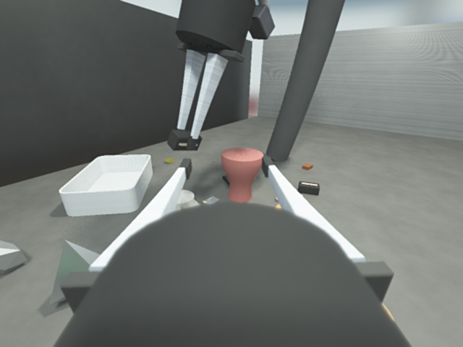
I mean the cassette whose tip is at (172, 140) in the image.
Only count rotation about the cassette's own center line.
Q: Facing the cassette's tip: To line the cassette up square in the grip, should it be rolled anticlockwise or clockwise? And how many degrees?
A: Anticlockwise, 13°
